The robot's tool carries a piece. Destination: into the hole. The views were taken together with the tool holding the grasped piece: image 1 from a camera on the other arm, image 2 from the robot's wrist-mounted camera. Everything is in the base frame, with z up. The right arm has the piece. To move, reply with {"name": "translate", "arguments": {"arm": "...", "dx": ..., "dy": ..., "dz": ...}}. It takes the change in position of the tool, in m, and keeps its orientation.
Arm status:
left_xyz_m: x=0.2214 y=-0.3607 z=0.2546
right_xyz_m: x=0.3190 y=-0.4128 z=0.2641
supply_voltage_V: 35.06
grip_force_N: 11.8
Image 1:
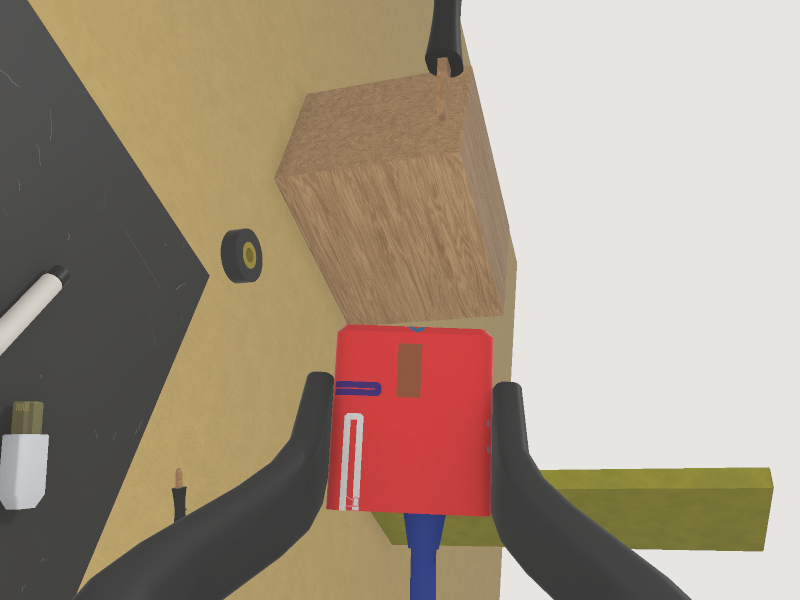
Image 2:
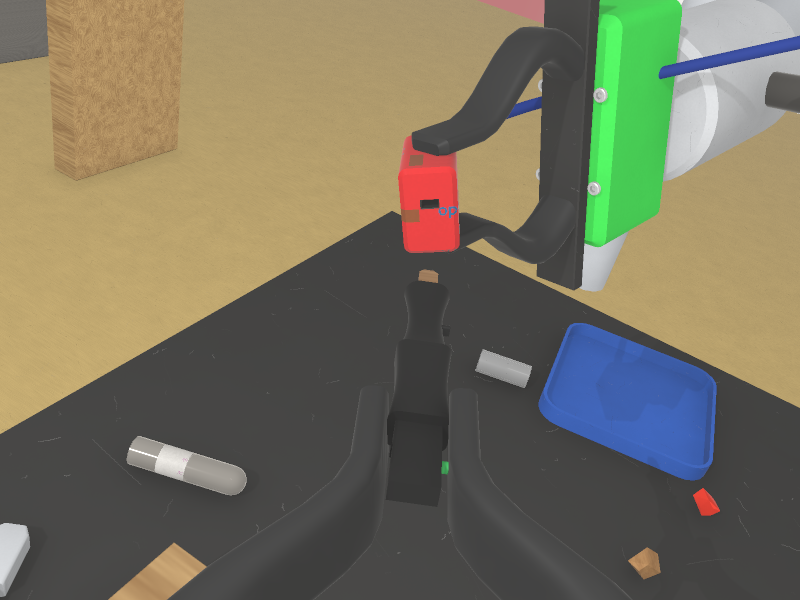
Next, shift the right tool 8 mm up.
{"name": "translate", "arguments": {"arm": "right", "dx": 0.0000, "dy": 0.0000, "dz": 0.0080}}
